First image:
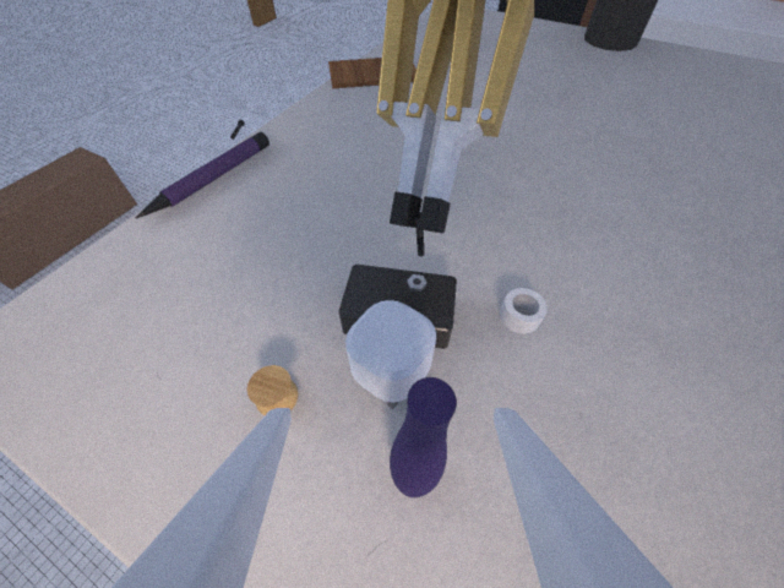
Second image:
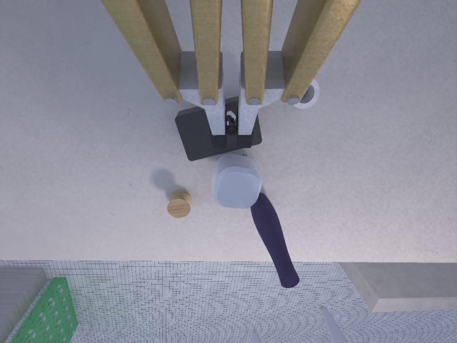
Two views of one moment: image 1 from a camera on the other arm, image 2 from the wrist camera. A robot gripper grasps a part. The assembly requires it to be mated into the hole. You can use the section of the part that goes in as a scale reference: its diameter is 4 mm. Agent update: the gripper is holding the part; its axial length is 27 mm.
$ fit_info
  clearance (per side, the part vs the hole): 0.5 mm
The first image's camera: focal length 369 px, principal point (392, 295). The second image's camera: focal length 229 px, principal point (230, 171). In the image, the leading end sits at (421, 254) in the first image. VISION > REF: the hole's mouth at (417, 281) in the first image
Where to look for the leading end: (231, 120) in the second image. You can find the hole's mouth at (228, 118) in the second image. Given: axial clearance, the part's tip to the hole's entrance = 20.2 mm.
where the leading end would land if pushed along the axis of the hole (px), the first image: (418, 277)
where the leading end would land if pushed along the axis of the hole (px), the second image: (228, 113)
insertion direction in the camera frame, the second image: [-0.11, -0.44, 0.89]
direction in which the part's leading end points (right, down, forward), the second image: [0.00, -0.44, 0.90]
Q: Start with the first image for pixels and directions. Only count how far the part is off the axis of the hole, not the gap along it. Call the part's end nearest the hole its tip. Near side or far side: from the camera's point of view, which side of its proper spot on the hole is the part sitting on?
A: Far side
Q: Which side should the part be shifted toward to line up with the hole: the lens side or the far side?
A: the lens side
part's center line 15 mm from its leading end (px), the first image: (419, 233)
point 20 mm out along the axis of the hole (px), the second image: (231, 124)
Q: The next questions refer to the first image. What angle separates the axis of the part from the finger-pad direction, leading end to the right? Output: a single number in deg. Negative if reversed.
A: 0
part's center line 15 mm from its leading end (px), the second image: (231, 125)
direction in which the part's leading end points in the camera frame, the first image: [0.10, 0.62, 0.78]
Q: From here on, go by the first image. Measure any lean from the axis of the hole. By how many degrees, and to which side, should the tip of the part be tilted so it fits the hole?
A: 6° to the left
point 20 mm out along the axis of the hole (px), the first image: (419, 258)
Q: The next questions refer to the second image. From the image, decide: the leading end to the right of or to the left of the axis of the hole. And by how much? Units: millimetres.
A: 0.0 mm
